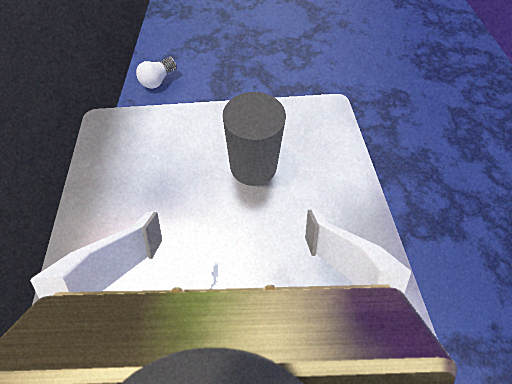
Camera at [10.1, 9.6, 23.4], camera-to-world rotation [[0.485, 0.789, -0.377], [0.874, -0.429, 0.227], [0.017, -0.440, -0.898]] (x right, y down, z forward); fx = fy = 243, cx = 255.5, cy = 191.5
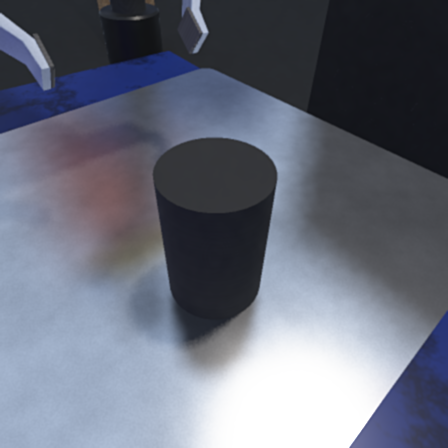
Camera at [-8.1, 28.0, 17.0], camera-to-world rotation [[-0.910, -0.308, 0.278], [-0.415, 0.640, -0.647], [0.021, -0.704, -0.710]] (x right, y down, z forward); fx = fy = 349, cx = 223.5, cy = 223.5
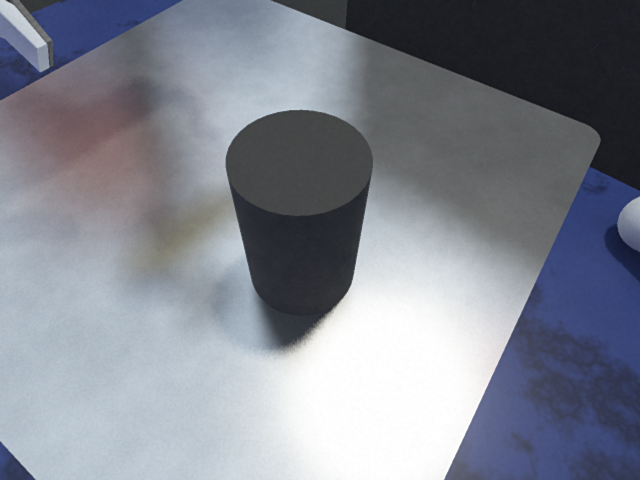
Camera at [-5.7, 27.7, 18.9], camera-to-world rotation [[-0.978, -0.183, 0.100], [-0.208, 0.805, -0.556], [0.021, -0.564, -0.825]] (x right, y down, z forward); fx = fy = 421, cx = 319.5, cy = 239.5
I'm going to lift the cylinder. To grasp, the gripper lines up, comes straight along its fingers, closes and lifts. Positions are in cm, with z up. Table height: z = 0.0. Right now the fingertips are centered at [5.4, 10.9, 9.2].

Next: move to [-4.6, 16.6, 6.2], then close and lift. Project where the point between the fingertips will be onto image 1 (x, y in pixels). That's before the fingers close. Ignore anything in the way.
[242, 116]

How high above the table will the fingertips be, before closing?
6.2 cm

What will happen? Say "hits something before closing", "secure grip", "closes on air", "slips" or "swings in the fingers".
secure grip

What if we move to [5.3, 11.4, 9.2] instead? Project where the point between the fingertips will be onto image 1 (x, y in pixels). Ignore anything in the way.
[241, 219]

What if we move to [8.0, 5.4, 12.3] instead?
[137, 315]

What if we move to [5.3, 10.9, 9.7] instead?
[232, 220]

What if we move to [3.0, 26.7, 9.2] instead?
[397, 108]
